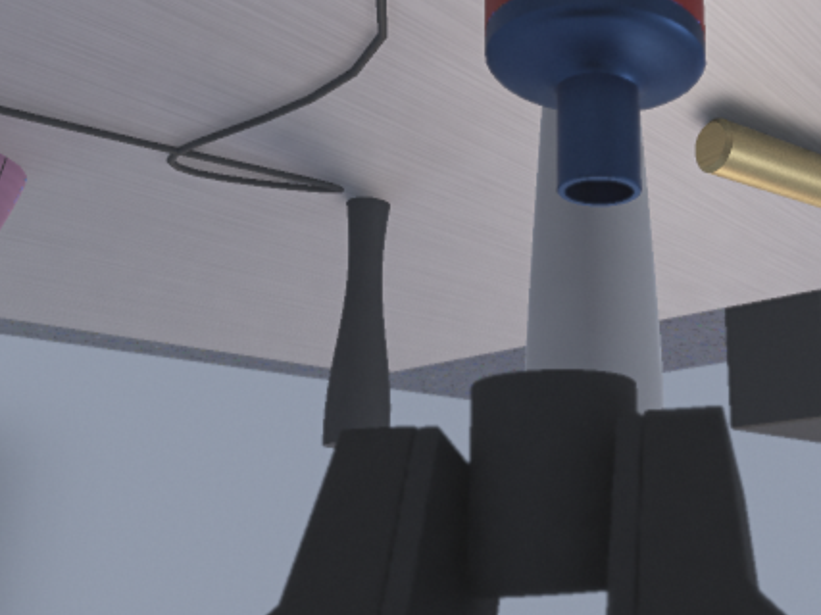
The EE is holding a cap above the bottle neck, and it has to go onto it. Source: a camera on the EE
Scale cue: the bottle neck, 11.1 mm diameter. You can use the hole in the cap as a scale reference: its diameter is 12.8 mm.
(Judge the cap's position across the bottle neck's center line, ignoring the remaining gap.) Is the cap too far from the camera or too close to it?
Too close to the camera, by 16.9 mm.

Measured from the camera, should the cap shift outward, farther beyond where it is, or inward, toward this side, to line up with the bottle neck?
Outward

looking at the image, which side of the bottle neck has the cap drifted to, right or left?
left

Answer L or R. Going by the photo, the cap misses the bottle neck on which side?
L

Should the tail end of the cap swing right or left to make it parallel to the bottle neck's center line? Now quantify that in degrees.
0°

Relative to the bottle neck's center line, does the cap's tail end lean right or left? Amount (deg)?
0°

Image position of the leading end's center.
[555, 383]

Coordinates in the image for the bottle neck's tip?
[599, 192]

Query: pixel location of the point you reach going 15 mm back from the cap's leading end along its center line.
[555, 529]

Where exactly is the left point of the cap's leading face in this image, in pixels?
[471, 385]

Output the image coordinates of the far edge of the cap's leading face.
[557, 396]

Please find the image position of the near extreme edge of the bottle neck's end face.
[600, 176]

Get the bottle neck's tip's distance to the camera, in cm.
12.7 cm

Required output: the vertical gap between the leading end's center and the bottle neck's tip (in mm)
28.3

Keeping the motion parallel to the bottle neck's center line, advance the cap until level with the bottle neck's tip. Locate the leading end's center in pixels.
[554, 137]

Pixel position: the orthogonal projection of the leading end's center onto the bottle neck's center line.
[602, 406]
